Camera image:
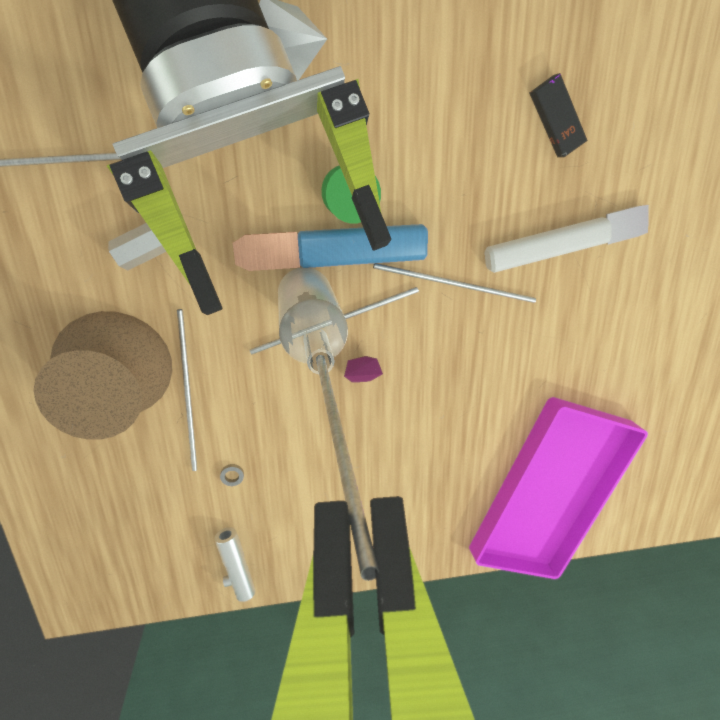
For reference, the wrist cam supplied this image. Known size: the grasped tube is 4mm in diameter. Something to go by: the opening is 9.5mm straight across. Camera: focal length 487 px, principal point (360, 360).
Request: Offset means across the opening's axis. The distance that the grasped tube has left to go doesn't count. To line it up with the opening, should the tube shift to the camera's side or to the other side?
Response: the other side
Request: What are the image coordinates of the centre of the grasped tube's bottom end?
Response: (320, 359)
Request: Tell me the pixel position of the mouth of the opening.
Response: (320, 362)
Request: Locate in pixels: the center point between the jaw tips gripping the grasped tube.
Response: (359, 511)
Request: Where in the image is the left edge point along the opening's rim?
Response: (310, 364)
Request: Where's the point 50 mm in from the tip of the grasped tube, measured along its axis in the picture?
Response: (332, 411)
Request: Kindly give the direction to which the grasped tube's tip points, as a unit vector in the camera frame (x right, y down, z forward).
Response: [-0.16, -0.37, 0.91]
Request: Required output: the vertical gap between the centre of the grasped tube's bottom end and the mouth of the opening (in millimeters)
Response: 0.5 mm
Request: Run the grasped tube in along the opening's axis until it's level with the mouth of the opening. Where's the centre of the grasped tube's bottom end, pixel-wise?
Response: (320, 358)
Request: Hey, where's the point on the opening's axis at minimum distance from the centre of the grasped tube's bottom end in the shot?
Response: (320, 362)
